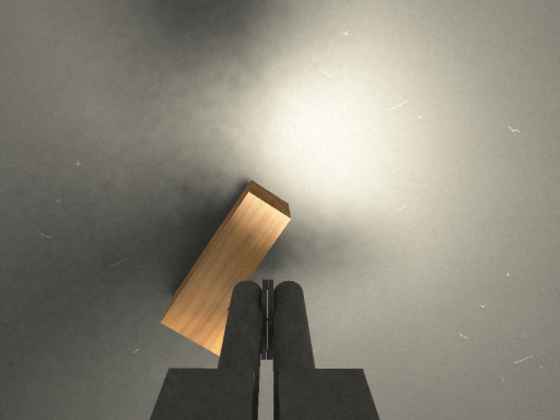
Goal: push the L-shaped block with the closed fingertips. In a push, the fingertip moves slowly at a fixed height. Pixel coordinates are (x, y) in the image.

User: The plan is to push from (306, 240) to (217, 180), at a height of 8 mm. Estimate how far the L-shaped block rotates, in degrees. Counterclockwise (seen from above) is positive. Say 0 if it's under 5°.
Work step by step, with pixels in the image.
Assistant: In the image, it goes mostly left.
The center of mass is at (228, 274).
The push's line passes above the center of mass.
Pushing left, above the center of mass, turns it counterclockwise.
Answer: 52
